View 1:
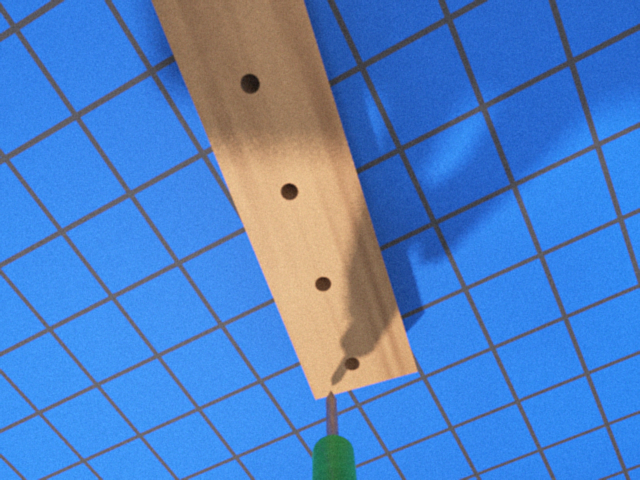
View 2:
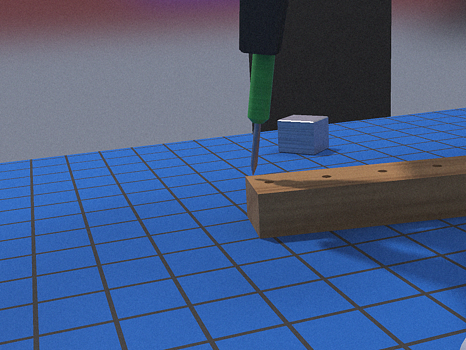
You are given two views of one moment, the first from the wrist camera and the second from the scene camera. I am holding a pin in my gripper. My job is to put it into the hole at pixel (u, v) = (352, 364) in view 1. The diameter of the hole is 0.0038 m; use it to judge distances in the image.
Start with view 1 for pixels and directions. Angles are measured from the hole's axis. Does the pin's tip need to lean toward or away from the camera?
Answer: It needs to lean toward the camera.
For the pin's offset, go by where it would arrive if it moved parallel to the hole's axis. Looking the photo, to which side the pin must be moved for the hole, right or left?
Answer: Right
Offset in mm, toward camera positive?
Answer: -6 mm
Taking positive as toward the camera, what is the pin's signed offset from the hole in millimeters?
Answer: -6 mm
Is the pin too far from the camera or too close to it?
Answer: Too far from the camera, by 6 mm.
